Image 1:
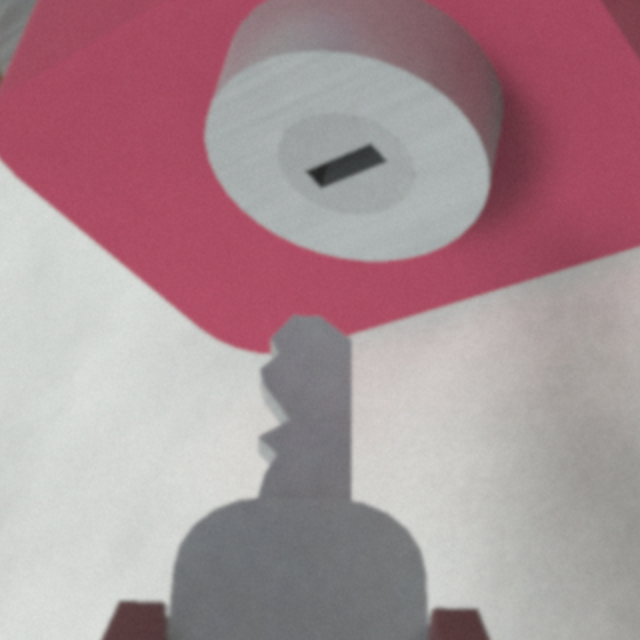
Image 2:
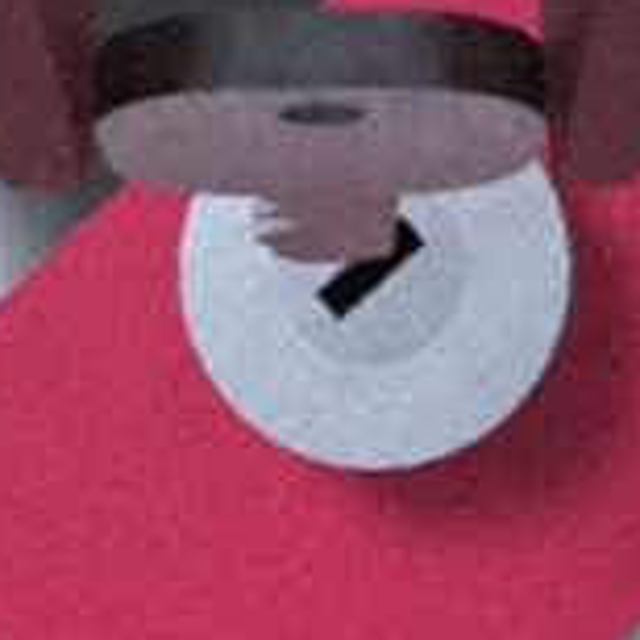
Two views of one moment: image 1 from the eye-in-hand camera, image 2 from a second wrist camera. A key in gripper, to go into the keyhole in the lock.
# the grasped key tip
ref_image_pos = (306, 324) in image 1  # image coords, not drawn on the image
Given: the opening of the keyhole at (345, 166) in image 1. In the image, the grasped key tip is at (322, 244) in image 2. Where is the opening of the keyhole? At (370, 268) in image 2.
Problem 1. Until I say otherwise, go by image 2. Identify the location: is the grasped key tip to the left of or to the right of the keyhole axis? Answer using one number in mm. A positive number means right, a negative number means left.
0.3
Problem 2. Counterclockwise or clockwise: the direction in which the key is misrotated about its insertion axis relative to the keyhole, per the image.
clockwise
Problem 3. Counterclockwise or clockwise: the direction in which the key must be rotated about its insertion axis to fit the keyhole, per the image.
counterclockwise
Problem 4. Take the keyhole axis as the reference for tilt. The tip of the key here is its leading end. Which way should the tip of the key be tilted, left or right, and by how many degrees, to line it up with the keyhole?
Right, 11 degrees
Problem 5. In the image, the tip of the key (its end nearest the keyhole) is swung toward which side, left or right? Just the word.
left
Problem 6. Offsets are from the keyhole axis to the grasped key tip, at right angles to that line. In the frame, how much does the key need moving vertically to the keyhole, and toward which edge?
1.1 mm, toward the bottom edge
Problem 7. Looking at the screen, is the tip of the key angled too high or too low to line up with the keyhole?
Too low
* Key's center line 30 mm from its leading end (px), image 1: (299, 588)
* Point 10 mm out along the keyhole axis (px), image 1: (326, 240)
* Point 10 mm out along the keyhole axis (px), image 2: (347, 265)
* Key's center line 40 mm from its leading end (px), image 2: (320, 67)
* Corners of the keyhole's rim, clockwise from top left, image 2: (314, 293), (401, 214), (427, 243), (339, 322)
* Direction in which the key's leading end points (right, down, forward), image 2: [-0.01, 0.23, 0.97]
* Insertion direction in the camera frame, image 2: [0.18, 0.08, 0.98]
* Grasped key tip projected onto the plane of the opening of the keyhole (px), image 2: (374, 254)
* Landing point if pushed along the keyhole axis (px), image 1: (349, 159)
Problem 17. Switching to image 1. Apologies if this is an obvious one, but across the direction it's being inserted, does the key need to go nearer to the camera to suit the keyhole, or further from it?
further
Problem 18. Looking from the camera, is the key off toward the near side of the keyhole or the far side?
Near side
